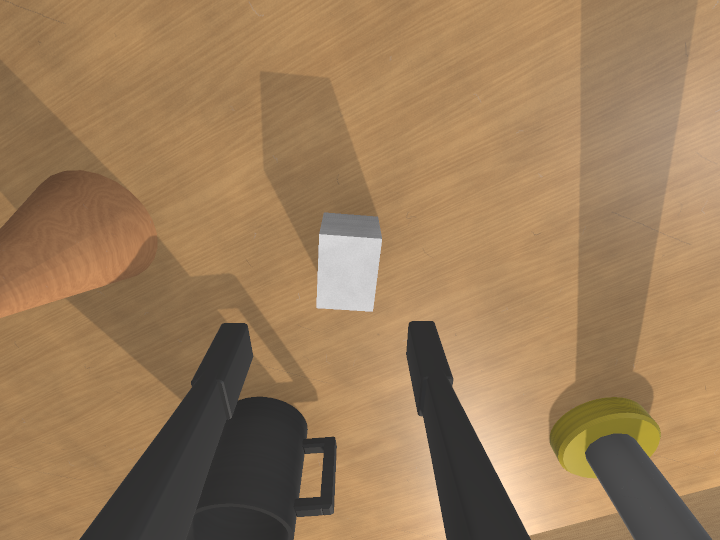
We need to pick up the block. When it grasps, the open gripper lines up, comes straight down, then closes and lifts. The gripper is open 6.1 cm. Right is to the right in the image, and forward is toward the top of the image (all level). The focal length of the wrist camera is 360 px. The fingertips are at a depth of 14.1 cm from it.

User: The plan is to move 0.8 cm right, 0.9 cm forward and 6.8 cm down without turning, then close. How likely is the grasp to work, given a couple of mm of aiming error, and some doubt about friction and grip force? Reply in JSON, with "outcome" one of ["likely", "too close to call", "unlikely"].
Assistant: {"outcome": "unlikely"}

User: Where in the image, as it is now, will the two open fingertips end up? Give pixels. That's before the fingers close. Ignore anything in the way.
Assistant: (293, 246) and (405, 246)

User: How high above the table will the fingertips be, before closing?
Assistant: 4.7 cm
